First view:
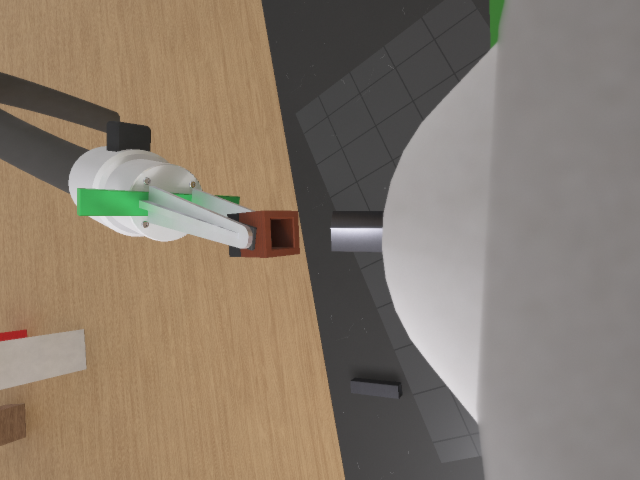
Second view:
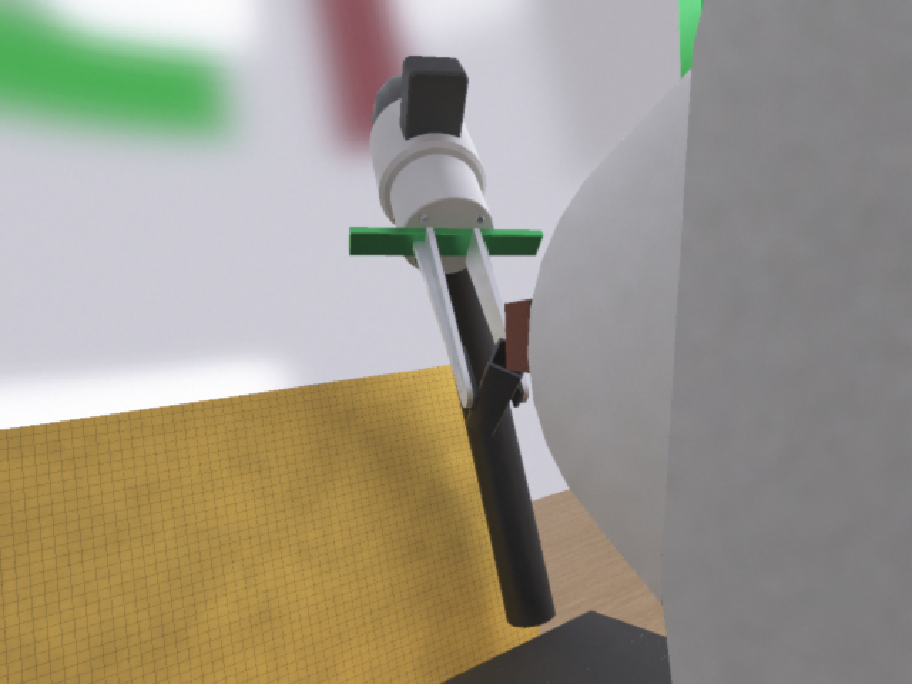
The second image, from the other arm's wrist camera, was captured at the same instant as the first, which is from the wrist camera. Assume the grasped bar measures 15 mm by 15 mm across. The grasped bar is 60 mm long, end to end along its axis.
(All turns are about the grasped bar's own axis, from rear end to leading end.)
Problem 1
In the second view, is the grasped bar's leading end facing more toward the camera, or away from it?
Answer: toward

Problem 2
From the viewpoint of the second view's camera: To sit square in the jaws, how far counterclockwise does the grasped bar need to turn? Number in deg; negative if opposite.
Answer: 33

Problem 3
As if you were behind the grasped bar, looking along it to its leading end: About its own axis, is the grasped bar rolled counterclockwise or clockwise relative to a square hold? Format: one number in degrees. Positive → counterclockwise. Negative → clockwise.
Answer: 33

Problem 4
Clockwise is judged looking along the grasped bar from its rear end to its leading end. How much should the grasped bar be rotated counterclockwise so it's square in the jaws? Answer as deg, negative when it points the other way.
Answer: -33

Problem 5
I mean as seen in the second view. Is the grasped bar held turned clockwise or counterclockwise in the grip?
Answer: clockwise
